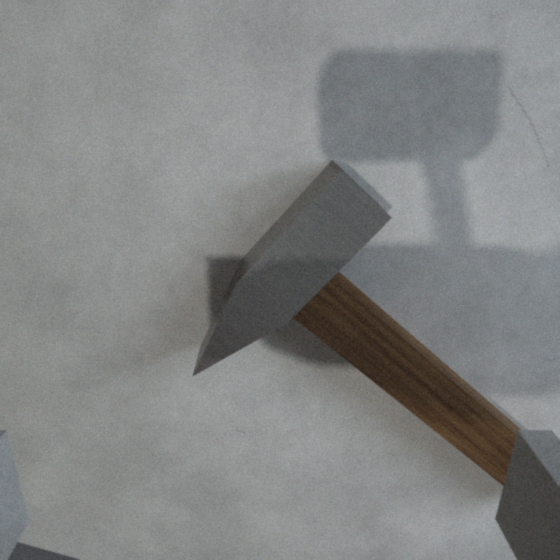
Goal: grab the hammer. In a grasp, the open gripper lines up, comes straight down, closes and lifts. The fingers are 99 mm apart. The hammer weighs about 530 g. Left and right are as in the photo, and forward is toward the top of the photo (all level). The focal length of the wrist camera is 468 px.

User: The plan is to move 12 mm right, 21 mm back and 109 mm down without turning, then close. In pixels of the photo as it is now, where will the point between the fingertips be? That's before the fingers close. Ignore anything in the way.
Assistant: (294, 319)

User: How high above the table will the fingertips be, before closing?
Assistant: 16 mm

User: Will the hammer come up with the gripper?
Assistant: No.

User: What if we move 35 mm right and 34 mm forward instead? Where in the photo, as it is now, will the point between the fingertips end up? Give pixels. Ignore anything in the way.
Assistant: (455, 323)

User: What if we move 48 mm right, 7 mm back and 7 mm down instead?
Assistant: (477, 468)
